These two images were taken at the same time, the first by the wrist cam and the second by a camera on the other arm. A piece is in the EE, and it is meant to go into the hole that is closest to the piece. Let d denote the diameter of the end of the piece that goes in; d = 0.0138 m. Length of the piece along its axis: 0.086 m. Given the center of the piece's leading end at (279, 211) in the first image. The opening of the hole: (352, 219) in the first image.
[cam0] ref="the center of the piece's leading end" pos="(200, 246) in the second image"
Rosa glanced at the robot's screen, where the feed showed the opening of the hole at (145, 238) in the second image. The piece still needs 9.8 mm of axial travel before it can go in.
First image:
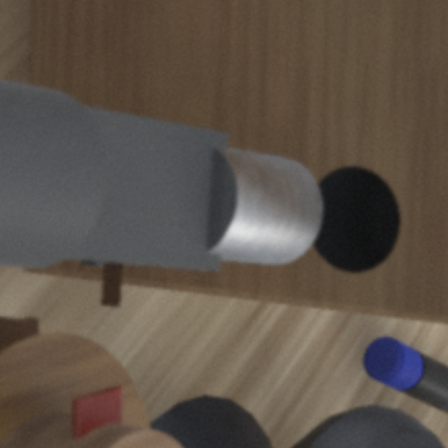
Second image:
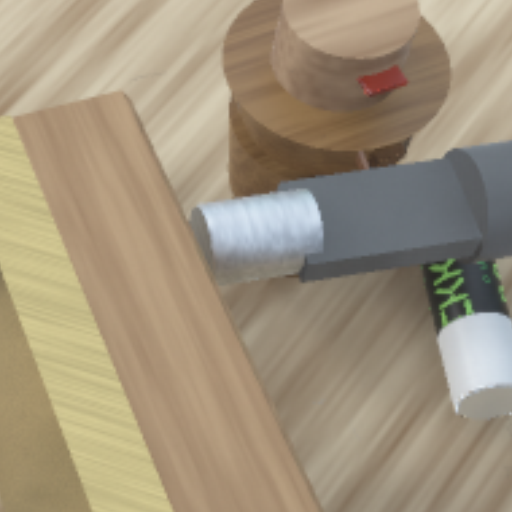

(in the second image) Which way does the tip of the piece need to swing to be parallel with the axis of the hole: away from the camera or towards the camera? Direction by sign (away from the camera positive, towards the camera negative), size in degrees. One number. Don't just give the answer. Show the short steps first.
Tip at (200, 246)
50 mm back along its center line: (486, 202)
If it were straight, that would be at (476, 172)
The difference has a component of 4.4 px towards the camera
At about 3.02 px/mm, that's 4.4 / 3.02 = 1.5 mm
Its back end leans asin(1.5 / 50) = 2° that way, so its tip points away from the camera
Answer: -2
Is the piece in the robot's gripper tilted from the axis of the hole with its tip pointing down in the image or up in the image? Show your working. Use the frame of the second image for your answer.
Tip at (200, 246)
50 mm back along its center line: (486, 202)
If it were straight, that would be at (476, 172)
The difference has a component of 31.5 px down in the image
At about 5.93 px/mm, that's 31.5 / 5.93 = 5.3 mm
Its back end leans asin(5.3 / 50) = 6° that way, so its tip points up in the image
Answer: Up
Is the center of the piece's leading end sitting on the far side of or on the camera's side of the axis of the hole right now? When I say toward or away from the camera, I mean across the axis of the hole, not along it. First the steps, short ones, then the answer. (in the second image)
The second image: tip at (200, 246), hole at (145, 238)
The first image: tip at (279, 211), hole at (352, 219)
Let g be the gap along the axis, d the offset away from the second image's camera, and s the offset downward in the second image
s ≈ 3.6 mm
In the second image it looks 8.5 mm out along the axis: 0.96 g - 0.26 d = 8.5
In the first image it looks 9.1 mm out along the axis: 0.51 g + 0.77 d + 0.37 s = 9.1
Solving: g = 9.8 mm, d = 3.6 mm
Answer: Far side
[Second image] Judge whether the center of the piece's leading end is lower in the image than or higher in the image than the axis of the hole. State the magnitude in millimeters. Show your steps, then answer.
Tip at (200, 246), hole at (145, 238)
Gap along the axis ≈ 9.8 mm
Pushed straight in, it lands at (144, 261)
Its miss has a component of 22.2 px down in the image
Scale that way ≈ 6.16 px/mm
Offset = 22.2 / 6.16 = 3.6 mm
Answer: 3.6 mm lower
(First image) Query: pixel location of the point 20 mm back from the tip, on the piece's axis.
(183, 198)
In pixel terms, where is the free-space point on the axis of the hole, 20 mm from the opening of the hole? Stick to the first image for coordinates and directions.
(267, 224)
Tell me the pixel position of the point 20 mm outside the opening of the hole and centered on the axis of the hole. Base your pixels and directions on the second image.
(260, 207)
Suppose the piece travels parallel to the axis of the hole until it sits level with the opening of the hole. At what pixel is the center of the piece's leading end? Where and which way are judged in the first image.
(319, 209)
